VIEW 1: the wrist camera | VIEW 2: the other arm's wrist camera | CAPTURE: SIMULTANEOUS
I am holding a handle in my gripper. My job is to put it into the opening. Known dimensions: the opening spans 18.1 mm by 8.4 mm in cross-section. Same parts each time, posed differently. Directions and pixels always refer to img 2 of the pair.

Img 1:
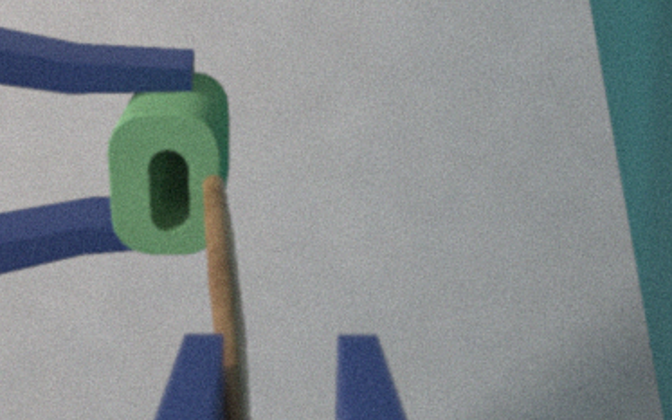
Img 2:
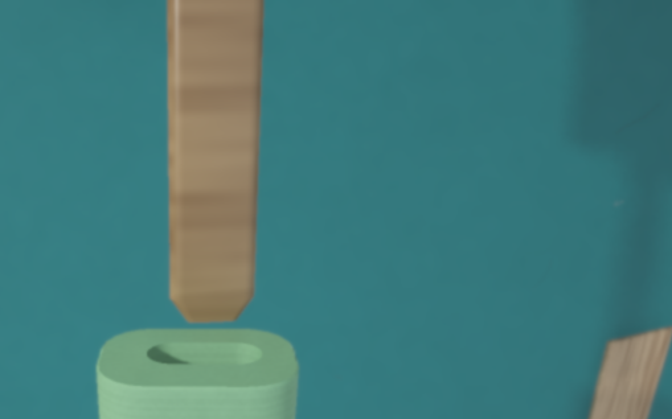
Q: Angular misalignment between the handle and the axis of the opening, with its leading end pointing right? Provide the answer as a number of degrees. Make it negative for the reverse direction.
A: 0
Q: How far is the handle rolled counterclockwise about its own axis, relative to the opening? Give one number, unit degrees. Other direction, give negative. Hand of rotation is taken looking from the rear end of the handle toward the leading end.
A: 9
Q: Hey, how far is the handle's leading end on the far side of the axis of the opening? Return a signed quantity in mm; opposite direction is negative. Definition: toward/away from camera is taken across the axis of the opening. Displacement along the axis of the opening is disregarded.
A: 10
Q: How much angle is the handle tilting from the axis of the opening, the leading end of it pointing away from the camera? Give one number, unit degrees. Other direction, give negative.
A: -5
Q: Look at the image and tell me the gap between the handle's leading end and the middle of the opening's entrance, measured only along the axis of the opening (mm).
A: 2

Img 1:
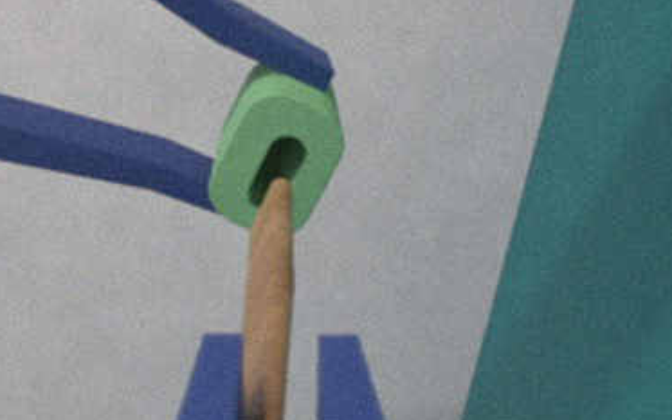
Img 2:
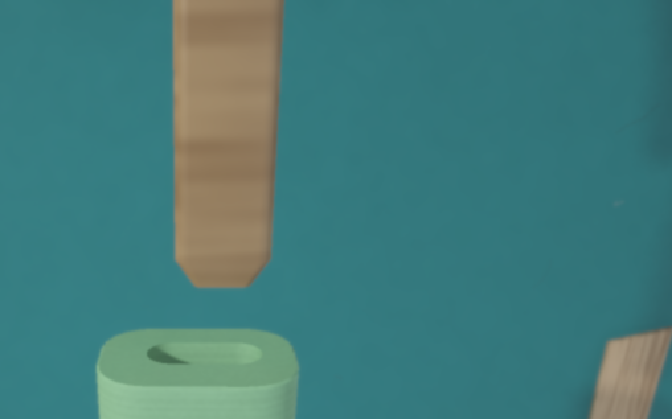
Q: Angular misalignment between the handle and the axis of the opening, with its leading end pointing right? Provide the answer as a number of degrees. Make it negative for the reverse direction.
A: 0
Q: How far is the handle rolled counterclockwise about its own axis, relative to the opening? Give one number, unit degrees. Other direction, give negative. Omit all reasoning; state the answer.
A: 1
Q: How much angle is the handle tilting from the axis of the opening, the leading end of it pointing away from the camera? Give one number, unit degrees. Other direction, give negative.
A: 0
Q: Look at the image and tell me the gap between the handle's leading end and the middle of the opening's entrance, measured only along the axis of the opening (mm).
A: 11

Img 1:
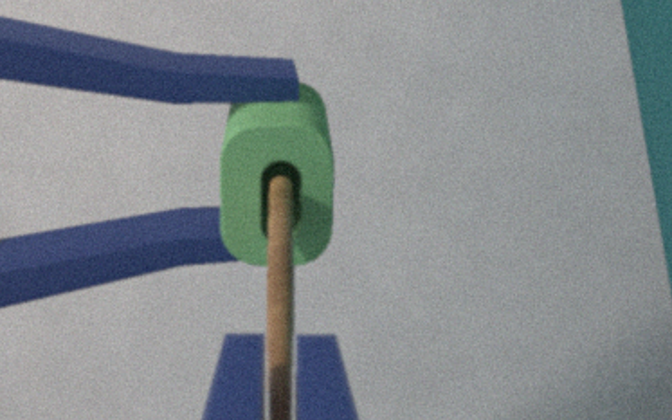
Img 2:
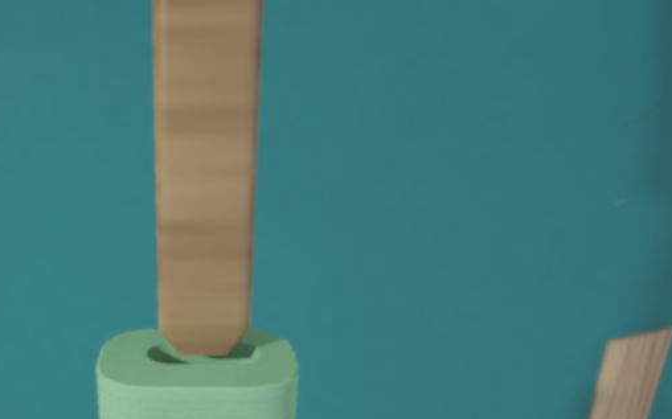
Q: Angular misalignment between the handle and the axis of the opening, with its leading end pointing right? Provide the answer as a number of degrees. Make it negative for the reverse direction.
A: 0
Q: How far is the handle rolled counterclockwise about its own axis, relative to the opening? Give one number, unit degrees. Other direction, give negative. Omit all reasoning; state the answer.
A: 0
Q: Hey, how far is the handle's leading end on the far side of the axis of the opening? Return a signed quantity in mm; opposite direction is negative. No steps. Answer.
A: 0
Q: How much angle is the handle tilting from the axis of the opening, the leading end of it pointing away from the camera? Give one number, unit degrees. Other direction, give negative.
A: 0
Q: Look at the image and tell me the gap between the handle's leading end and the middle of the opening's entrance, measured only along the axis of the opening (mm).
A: 0
